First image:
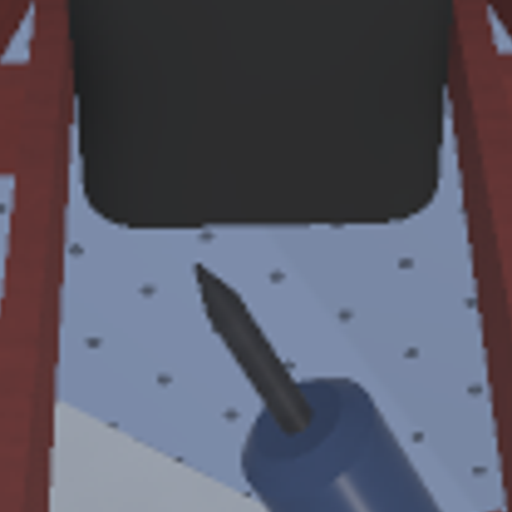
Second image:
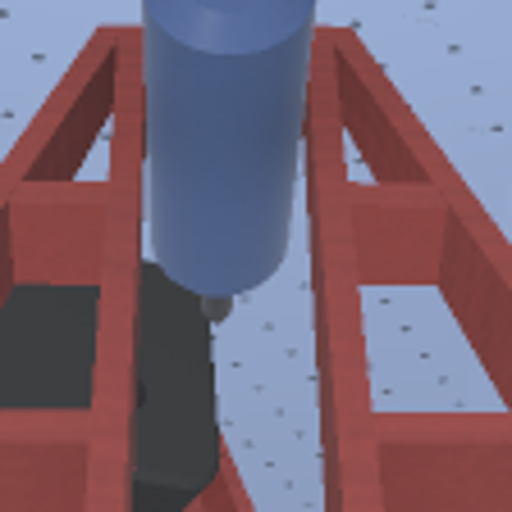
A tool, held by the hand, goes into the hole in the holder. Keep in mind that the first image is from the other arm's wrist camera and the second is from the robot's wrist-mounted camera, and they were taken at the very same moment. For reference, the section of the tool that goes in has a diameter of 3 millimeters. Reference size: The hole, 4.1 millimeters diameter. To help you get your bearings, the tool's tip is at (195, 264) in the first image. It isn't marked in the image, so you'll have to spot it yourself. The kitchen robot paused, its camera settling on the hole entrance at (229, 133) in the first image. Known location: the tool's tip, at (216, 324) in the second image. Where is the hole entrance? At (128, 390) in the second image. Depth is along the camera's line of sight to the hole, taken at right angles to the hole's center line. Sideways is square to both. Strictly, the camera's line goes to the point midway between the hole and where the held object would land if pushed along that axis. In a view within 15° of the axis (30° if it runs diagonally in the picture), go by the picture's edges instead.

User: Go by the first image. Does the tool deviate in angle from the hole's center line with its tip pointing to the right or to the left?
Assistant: left
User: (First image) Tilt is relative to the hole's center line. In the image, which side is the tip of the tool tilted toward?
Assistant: Left
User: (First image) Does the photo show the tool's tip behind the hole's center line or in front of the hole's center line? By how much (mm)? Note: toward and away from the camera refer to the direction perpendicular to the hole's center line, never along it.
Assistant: in front, 0.1 mm
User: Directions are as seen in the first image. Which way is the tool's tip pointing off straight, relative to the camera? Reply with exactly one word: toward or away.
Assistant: away
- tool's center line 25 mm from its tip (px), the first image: (334, 477)
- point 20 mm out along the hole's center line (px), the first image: (232, 311)
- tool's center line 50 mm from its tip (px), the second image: (227, 47)
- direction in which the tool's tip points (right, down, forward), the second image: [-0.02, 0.57, 0.82]
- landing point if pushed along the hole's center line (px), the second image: (153, 395)
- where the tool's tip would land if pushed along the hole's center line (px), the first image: (191, 135)
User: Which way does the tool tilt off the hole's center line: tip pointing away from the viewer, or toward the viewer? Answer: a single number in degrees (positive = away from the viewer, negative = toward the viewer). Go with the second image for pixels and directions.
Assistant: 24
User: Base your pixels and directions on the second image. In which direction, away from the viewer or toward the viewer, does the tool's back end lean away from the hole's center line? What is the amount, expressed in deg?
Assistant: toward, 24°
